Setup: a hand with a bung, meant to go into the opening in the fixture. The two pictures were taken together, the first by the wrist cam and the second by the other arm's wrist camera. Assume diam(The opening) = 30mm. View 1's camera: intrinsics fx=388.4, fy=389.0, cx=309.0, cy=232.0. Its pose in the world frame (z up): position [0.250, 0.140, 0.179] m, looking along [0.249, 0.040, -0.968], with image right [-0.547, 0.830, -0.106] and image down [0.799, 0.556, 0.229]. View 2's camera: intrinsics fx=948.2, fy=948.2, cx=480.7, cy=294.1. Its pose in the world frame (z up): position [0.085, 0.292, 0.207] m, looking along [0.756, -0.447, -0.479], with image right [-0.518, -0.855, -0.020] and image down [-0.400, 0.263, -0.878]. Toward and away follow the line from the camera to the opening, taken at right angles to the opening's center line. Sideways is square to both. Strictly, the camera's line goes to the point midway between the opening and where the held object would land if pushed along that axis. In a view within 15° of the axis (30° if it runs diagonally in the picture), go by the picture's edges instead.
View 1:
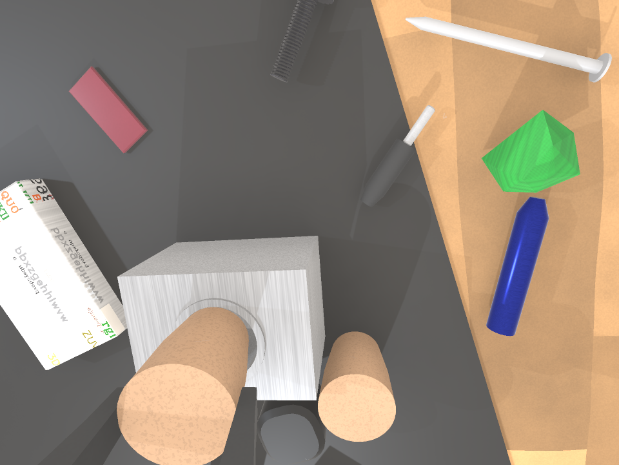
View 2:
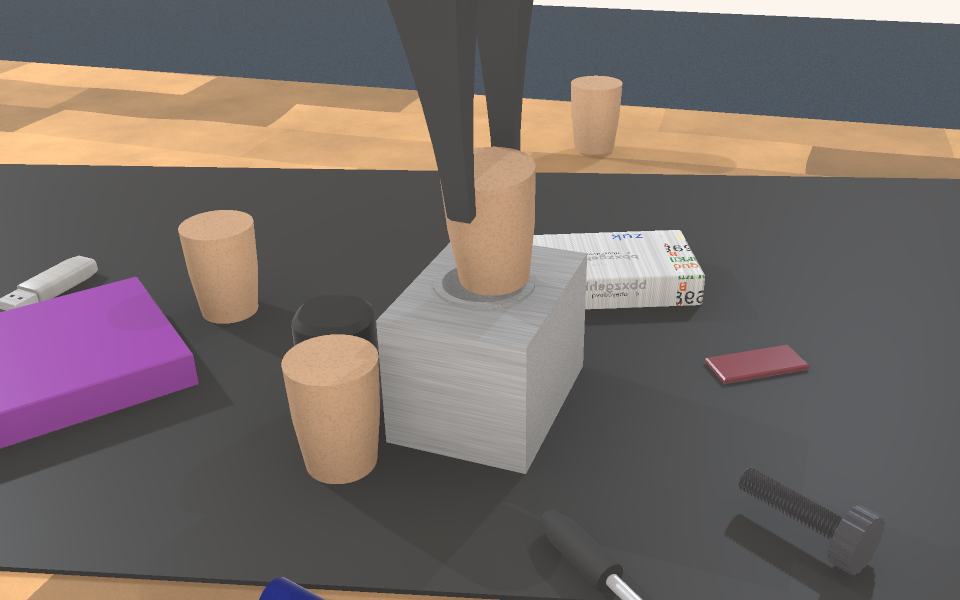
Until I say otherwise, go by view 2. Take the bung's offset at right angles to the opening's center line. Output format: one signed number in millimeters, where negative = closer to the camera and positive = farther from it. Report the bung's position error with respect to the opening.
-2.0

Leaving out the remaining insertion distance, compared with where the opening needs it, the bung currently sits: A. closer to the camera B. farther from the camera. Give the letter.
A
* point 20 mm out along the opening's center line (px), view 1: (197,375)

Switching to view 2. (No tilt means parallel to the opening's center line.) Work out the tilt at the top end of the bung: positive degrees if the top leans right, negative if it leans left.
-3°

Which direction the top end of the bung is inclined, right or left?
It is inclined to the left.
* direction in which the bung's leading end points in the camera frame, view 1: [0.00, -0.23, 0.97]
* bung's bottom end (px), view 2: (494,275)
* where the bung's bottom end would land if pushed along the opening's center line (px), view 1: (218,334)
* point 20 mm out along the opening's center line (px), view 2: (483,229)
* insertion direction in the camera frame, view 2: [0.02, 0.88, 0.48]
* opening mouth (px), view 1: (218,344)

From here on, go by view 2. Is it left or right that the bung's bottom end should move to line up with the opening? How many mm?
left, 3.6 mm

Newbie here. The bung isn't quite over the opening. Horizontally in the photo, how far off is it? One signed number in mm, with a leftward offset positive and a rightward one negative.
-3.6 mm
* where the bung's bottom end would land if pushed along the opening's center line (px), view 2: (494,284)

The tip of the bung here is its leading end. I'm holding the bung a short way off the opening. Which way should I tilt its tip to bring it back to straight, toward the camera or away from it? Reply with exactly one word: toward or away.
toward

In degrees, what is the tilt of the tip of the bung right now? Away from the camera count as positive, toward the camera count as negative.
+6°
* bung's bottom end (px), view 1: (215,338)
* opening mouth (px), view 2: (484,281)
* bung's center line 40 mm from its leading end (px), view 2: (487,172)

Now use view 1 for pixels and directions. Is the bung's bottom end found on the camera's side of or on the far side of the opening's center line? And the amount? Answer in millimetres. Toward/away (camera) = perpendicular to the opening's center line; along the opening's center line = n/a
camera's side, 3.6 mm

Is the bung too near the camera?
Yes
